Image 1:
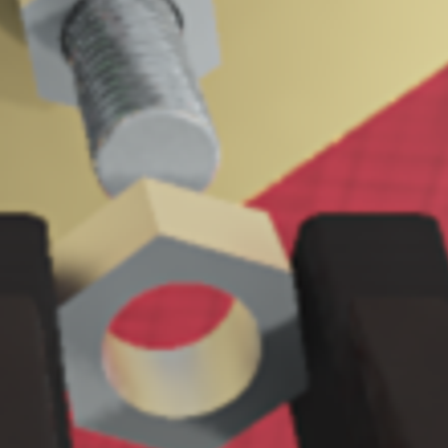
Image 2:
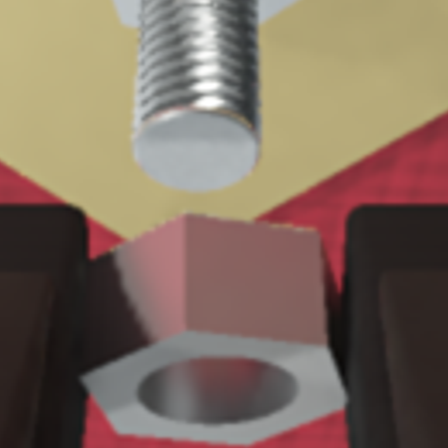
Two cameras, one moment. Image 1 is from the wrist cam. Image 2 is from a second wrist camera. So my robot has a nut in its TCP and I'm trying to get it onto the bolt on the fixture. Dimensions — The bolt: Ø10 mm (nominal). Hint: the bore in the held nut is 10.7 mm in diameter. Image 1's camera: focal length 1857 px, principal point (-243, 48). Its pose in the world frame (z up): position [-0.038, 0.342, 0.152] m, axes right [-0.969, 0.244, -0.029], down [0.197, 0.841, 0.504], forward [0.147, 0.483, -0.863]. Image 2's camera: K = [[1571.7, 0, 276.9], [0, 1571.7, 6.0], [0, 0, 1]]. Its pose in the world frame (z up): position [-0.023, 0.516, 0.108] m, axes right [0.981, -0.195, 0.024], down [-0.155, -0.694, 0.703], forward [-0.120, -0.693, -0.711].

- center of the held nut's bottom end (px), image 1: (162, 287)
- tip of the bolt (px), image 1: (157, 163)
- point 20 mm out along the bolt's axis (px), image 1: (203, 327)
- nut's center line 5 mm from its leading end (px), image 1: (173, 323)
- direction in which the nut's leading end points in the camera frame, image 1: [0.06, -0.39, 0.92]
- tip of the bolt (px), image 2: (197, 153)
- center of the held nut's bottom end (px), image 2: (215, 275)
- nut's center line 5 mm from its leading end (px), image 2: (216, 342)
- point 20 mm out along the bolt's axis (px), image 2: (193, 385)
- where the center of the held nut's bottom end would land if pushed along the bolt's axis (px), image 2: (216, 134)
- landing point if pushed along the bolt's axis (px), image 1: (136, 186)
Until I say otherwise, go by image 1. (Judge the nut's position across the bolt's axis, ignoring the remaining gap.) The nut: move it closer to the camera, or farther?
Closer
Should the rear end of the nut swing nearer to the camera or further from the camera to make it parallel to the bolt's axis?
further
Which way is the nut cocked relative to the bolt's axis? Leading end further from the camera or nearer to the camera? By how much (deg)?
further, 7°
